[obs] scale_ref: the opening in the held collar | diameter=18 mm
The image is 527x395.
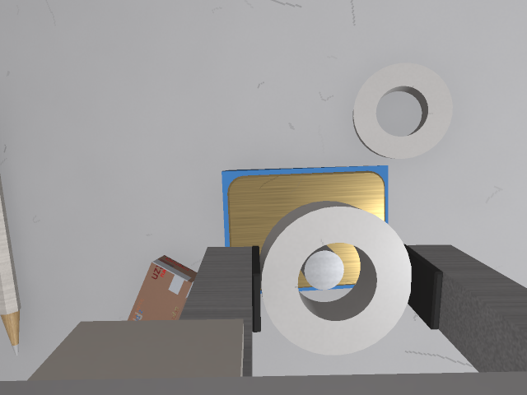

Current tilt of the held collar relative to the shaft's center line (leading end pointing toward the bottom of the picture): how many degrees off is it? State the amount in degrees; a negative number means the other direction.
0

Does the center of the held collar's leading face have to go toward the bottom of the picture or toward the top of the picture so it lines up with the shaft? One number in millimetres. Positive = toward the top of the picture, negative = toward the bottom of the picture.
-1.4

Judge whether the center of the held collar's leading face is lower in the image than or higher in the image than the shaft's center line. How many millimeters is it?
1.4 mm higher

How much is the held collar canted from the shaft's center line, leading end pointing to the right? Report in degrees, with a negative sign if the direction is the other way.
0

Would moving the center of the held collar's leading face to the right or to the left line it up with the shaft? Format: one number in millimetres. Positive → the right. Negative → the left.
0.2

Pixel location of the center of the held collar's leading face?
[325, 267]

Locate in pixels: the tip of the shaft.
[324, 270]

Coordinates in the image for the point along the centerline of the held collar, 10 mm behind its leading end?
[335, 279]

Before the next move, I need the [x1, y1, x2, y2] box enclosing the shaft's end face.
[304, 250, 343, 289]

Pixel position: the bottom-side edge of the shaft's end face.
[323, 289]

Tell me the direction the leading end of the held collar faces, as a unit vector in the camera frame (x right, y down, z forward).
[-0.07, -0.10, 0.99]

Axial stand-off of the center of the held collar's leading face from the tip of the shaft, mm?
2.5 mm

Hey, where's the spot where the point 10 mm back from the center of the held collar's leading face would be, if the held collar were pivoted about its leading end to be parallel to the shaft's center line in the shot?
[335, 279]

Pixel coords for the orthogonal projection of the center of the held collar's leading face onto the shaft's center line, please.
[326, 273]

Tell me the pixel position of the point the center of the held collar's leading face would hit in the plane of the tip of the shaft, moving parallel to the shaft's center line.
[323, 265]
